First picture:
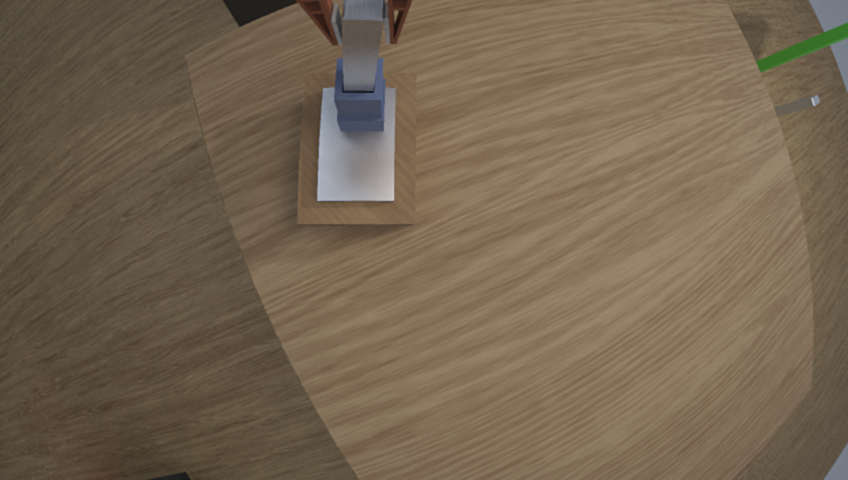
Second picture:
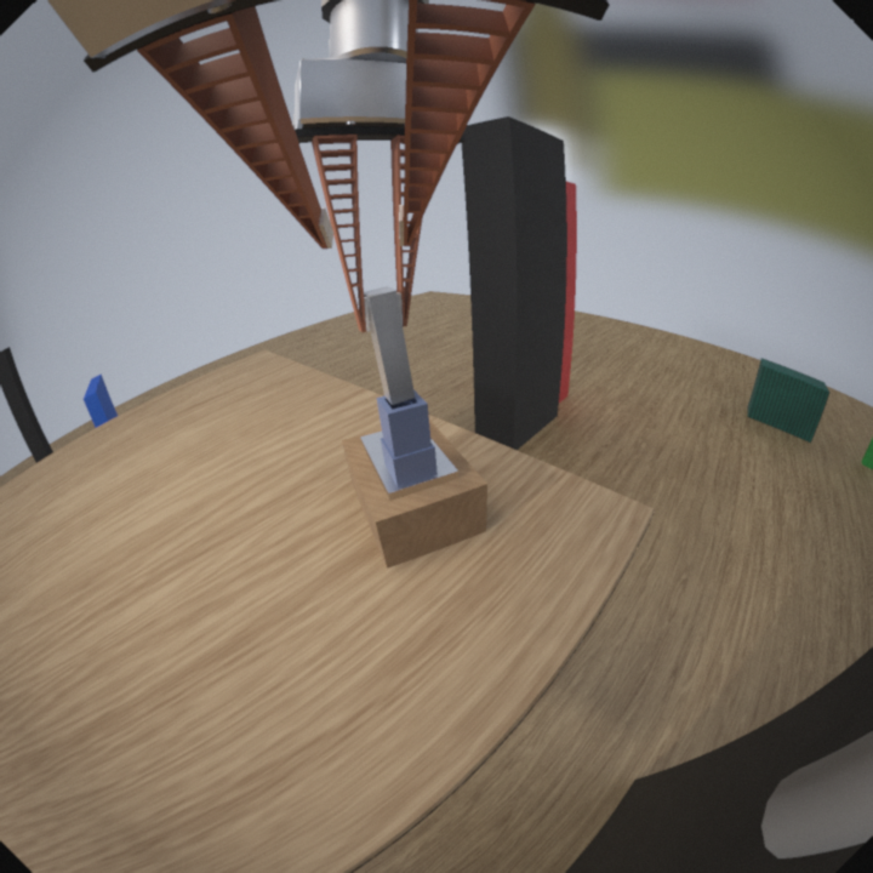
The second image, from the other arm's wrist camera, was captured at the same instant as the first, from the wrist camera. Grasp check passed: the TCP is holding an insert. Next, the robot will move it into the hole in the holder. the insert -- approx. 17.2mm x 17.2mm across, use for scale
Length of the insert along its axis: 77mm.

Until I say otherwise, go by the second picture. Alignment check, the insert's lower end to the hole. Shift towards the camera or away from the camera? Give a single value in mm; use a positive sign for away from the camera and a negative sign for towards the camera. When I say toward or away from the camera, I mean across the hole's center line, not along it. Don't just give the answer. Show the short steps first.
The second picture: tip at [399, 397], hole at [401, 400]
The first picture: tip at [359, 78], hole at [358, 78]
Let g be the gap along the axis, d the offset away from the second picture's camera, and s the offset to the right in the second picture
s ≈ -0.7 mm
In the second picture it looks 2.4 mm out along the axis: 0.9 g + 0.44 d = 2.4
In the first picture it looks 0.0 mm out along the axis: 0.42 g - 0.82 d + 0.38 s = 0.0
Solving: g = 2.3 mm, d = 0.8 mm
Answer: -0.8

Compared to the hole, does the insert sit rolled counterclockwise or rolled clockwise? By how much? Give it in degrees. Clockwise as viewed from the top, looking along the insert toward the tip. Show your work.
Across its tip, its midline runs from [389, 400] to [409, 394]
Matched to the hole, that would run from [389, 400] to [409, 394]
So it's rolled about 0°
Answer: 0°

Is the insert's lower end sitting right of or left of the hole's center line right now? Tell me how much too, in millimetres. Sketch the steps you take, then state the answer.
Tip at [399, 397], hole at [401, 400]
Gap along the axis ≈ 2.3 mm
Pushed straight in, it lands at [400, 400]
Its miss has a component of 1.0 px left
Scale that way ≈ 1.42 px/mm
Offset = 1.0 / 1.42 = 0.7 mm
Answer: 0.7 mm left

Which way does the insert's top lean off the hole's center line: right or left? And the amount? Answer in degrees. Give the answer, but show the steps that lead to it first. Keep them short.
Tip at [399, 397]
50 mm back along its center line: [386, 330]
If it were straight, that would be at [391, 328]
The difference has a component of 5.0 px left
At about 1.55 px/mm, that's 5.0 / 1.55 = 3.2 mm
Its top leans asin(3.2 / 50) = 4° that way, so its tip points right
Answer: 4° left

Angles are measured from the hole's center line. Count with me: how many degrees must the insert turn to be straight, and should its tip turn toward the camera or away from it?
2 degrees, toward the camera.

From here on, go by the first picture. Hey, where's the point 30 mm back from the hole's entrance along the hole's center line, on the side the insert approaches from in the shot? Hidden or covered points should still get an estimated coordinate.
[356, 55]

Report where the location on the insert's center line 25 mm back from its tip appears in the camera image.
[360, 58]

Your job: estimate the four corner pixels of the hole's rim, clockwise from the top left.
[344, 64], [375, 64], [374, 92], [341, 92]

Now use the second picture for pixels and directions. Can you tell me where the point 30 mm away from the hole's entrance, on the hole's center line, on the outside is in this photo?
[396, 360]

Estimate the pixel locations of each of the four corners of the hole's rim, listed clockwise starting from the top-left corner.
[384, 398], [409, 392], [418, 402], [392, 409]

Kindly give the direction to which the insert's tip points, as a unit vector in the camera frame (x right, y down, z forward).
[0.13, 0.81, 0.57]

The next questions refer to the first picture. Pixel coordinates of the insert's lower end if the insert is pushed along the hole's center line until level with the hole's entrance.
[359, 79]
